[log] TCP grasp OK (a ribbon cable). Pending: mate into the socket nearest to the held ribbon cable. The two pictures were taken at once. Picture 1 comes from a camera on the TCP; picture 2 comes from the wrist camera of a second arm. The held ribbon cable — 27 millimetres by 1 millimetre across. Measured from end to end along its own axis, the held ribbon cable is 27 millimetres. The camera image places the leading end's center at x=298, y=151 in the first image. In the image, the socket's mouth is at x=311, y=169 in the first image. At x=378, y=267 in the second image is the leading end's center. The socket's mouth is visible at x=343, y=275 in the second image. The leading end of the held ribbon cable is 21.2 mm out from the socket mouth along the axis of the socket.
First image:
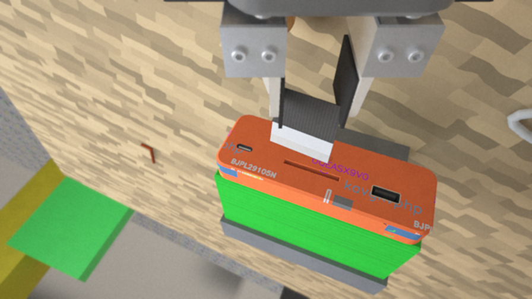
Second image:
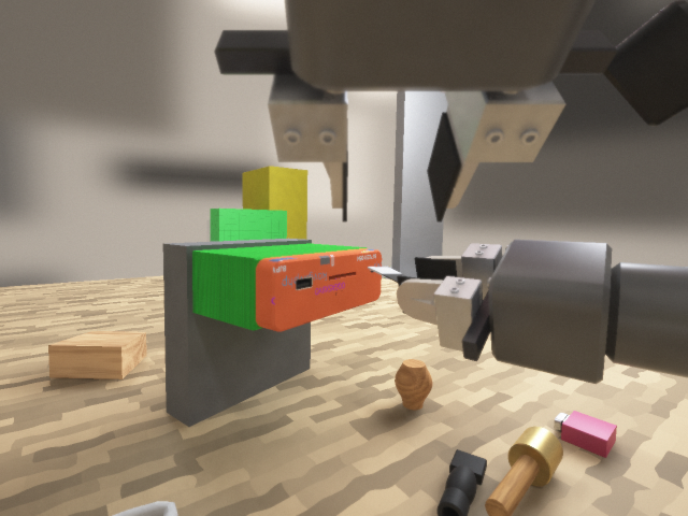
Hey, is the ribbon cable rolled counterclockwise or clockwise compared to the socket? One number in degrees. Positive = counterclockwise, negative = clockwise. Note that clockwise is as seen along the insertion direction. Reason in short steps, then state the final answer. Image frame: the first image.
Across its leading end, its midline runs from x=270, y=140 to x=327, y=162
Matched to the socket, that would run from x=269, y=142 to x=328, y=160
So it's rolled about 7° clockwise
Answer: -7
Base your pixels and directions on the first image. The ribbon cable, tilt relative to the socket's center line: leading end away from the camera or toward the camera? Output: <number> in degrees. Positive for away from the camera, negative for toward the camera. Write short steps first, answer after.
If it were straight, the ribbon cable would be seen about 36° from end-on
It's seen about 53° from end-on
Its back end leans 53 - 36 = 17° away from the camera, so its leading end points toward the camera
Answer: -17
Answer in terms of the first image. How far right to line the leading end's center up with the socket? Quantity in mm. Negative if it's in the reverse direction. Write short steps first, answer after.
Leading end at x=298, y=151, socket at x=311, y=169
Gap along the axis ≈ 21.2 mm
Pushed straight in, it lands at x=294, y=176
Its miss has a component of 15.4 px left
Scale that way ≈ 2.06 px/mm
Offset = 15.4 / 2.06 = 7.5 mm
Answer: +7.5
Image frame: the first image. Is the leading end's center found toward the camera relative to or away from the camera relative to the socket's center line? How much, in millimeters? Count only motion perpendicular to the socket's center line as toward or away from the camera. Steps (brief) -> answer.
The first image: leading end at x=298, y=151, socket at x=311, y=169
The second image: leading end at x=378, y=267, socket at x=343, y=275
Let g be the gap along the axis, d the offset away from the first image's camera, and s the offset to the right in the first image
s ≈ -7.5 mm
In the first image it looks 6.7 mm out along the axis: 0.54 g + 0.84 d + 0.04 s = 6.7
In the second image it looks 20.3 mm out along the axis: 0.81 g + 0.2 d - 0.54 s = 20.3
Solving: g = 21.4 mm, d = -5.4 mm
Answer: Toward, 5.4 mm
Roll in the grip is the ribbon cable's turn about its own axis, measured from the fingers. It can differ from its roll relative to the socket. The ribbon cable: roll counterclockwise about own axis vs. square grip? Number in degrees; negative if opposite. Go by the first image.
-28
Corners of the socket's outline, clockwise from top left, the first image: x=285, y=159, x=340, y=177, x=338, y=181, x=283, y=162
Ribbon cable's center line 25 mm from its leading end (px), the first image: x=309, y=99
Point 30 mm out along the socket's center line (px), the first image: x=319, y=131
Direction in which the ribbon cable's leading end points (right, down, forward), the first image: [-0.10, 0.79, 0.61]
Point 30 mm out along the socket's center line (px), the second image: x=385, y=281
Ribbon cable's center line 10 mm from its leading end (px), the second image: x=392, y=274
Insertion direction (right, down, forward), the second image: [-0.80, -0.06, 0.59]
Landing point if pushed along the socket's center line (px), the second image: x=349, y=264
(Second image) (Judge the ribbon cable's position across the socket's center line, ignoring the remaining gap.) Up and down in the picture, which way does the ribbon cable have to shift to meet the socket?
Down
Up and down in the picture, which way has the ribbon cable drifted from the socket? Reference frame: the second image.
Up
